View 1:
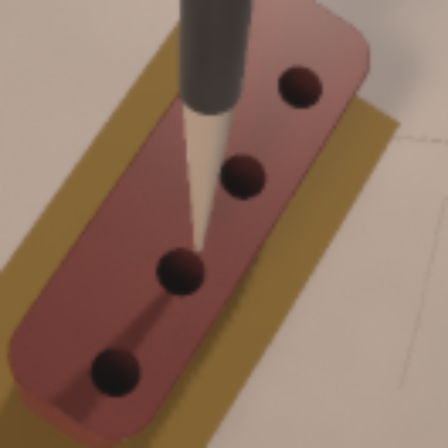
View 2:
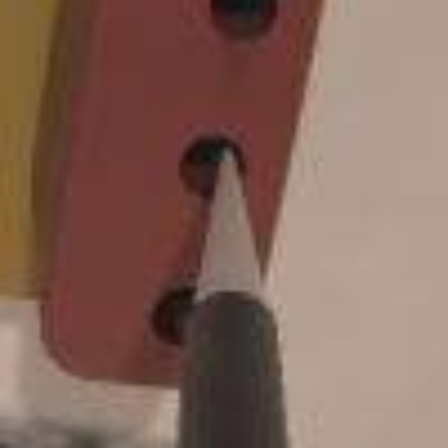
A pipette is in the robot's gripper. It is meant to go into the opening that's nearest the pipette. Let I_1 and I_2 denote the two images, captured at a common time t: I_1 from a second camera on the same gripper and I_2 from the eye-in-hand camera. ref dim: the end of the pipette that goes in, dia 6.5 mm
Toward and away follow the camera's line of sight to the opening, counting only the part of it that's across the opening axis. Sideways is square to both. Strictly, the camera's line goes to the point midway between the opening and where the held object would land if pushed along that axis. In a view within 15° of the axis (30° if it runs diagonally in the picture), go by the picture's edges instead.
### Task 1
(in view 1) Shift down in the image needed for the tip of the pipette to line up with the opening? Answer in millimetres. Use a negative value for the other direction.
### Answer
3

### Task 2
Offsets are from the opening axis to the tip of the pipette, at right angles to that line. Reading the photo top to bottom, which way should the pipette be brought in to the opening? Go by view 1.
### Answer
Toward the bottom

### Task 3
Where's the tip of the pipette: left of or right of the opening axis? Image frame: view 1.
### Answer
right

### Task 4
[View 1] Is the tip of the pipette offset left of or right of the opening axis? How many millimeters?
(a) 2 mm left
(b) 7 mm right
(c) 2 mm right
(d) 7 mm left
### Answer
c

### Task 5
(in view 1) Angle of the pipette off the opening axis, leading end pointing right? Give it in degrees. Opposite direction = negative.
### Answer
6

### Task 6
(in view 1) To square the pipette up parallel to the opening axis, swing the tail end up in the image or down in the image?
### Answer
down
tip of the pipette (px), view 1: (198, 247)
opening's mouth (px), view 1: (181, 272)
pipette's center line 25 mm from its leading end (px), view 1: (202, 187)
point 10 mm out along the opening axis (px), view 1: (188, 260)
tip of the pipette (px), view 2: (227, 155)
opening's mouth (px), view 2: (212, 167)
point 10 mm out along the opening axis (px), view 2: (225, 197)
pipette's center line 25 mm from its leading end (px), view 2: (229, 220)
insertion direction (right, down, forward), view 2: [-0.07, -0.29, 0.96]
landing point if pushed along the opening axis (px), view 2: (220, 139)
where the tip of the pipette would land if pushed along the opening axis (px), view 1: (193, 255)
